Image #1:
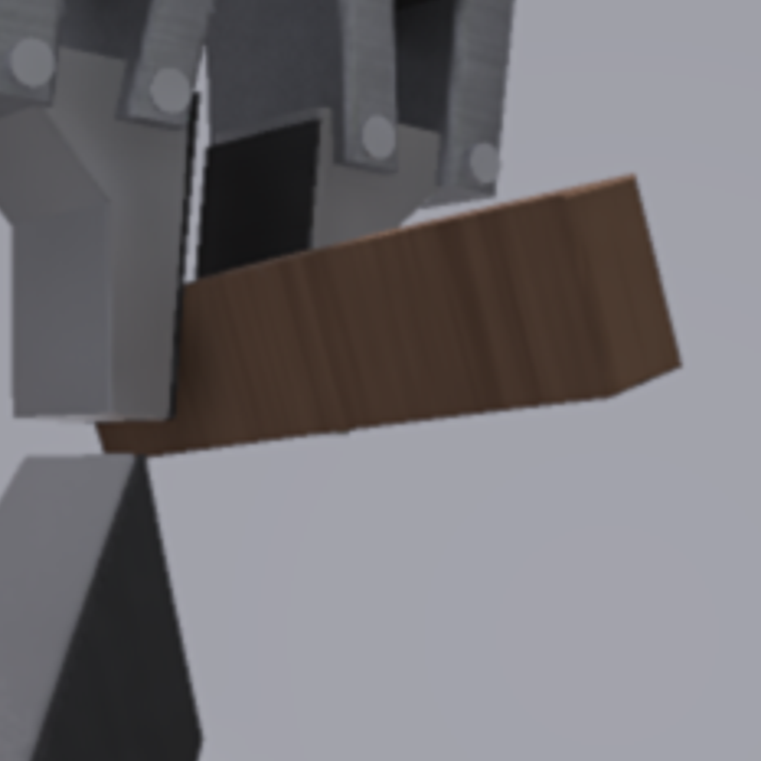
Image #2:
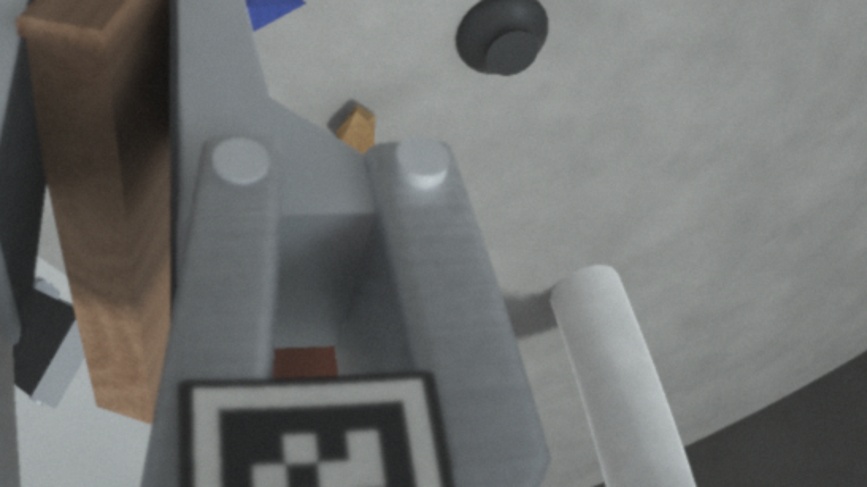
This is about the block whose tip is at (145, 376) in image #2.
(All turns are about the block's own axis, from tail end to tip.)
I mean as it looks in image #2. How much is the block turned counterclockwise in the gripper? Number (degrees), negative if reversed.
-22
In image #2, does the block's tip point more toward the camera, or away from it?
away
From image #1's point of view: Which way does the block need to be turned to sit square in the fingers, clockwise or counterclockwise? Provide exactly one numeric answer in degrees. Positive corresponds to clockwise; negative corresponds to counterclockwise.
22
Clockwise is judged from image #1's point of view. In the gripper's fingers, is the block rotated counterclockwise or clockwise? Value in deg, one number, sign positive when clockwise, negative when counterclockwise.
-22
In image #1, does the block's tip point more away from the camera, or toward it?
toward
